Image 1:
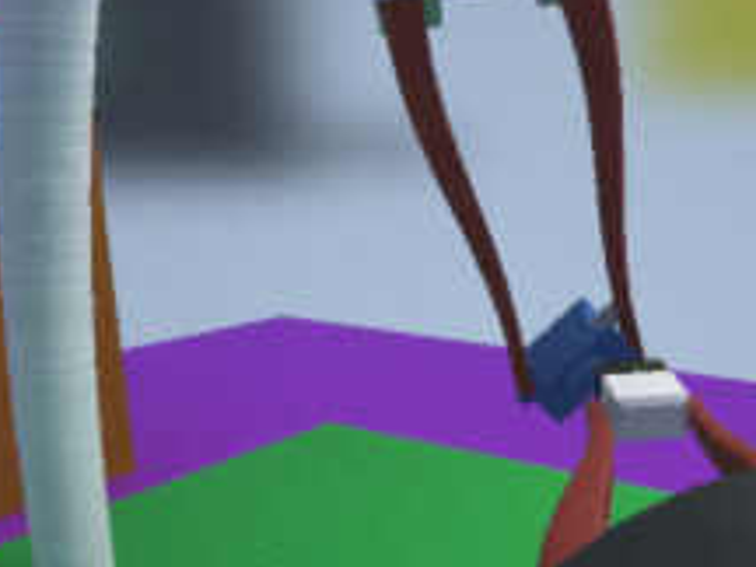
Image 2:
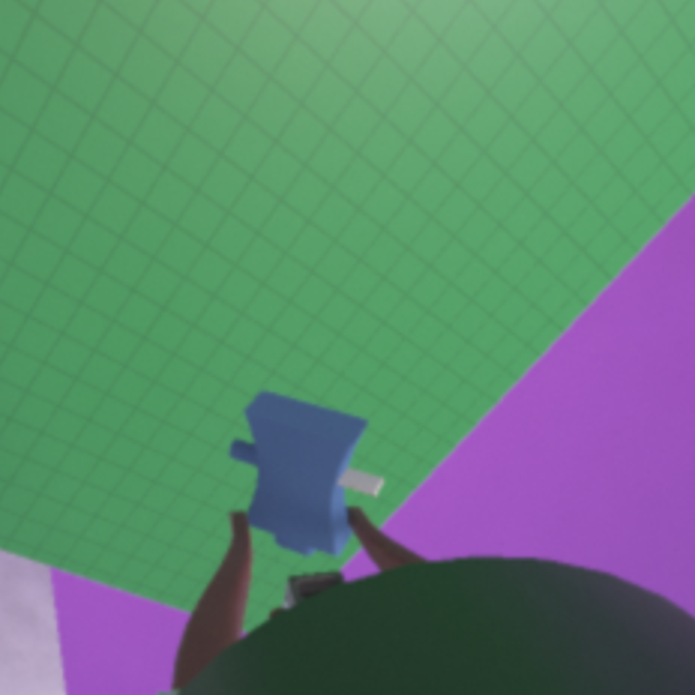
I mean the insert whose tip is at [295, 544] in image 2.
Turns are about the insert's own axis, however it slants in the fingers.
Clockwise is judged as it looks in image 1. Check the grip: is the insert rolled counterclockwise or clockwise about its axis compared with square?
counterclockwise
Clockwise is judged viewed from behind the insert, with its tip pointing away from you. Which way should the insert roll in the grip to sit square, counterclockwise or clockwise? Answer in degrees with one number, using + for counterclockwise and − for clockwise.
31
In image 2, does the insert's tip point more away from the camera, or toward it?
away
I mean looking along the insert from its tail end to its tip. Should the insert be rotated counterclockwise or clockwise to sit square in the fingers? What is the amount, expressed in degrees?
31° counterclockwise
